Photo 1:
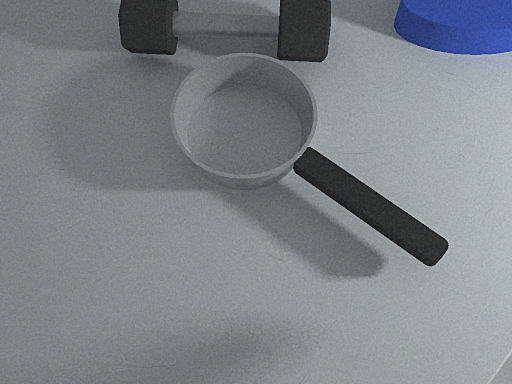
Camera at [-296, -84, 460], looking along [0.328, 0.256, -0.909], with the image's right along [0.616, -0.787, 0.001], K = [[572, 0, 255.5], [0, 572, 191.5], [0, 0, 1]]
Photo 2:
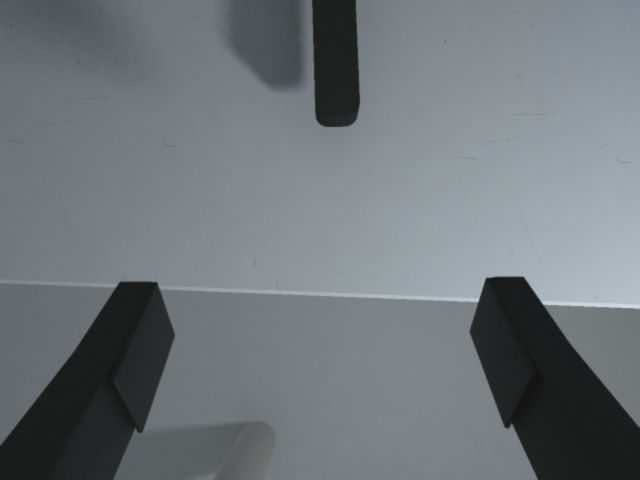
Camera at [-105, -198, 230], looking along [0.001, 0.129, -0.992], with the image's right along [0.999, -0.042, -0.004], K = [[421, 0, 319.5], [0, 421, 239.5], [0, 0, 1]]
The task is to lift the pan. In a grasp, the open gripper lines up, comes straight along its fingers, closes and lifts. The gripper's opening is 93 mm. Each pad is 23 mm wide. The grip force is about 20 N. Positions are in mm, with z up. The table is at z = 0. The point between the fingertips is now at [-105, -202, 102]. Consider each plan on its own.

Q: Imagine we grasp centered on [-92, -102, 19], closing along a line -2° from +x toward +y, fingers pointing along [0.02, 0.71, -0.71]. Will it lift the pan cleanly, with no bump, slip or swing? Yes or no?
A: No

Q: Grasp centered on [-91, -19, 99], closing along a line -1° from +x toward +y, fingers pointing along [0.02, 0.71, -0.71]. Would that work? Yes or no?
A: No
